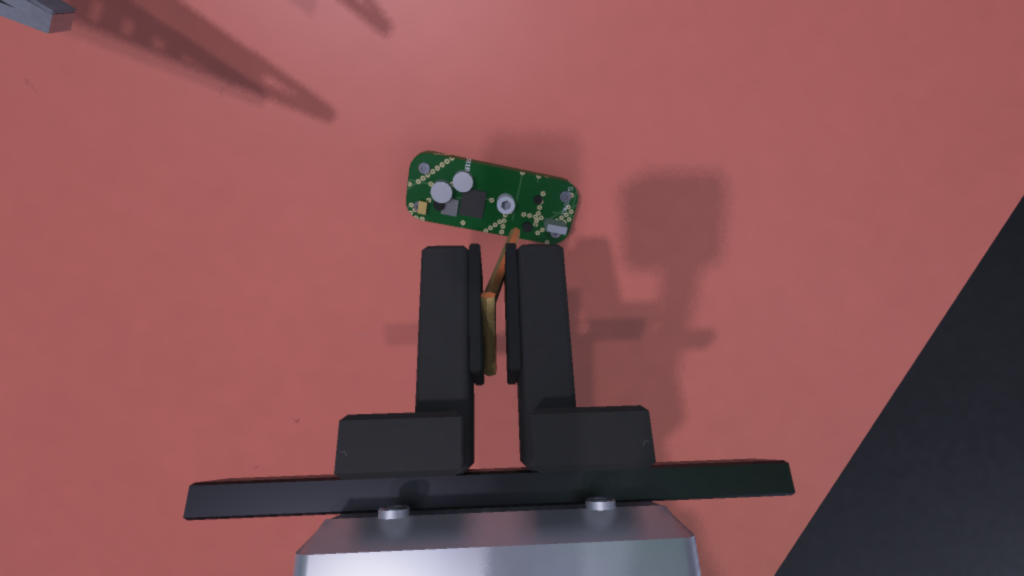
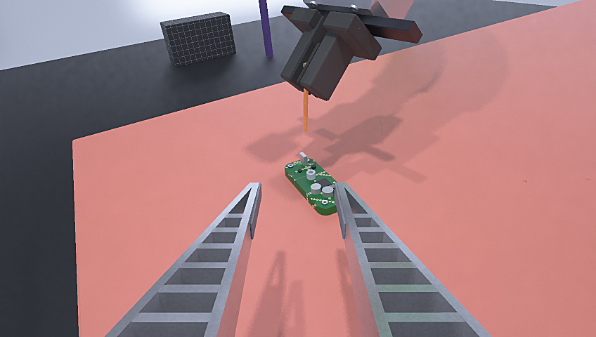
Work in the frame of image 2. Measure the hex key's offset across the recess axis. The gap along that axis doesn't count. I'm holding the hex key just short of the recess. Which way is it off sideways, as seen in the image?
Left.
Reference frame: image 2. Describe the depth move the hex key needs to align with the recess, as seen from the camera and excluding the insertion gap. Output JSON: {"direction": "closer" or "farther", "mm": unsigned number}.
{"direction": "closer", "mm": 0.9}
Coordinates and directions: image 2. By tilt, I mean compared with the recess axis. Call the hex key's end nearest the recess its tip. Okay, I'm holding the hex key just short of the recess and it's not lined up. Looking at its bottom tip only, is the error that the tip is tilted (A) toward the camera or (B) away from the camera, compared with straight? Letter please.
B
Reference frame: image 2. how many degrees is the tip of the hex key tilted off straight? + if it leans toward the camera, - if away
-8°
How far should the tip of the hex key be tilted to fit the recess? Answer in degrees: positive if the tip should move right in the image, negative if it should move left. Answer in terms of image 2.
+5°
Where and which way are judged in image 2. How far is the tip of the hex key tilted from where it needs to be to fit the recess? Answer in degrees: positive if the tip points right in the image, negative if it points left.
-5°
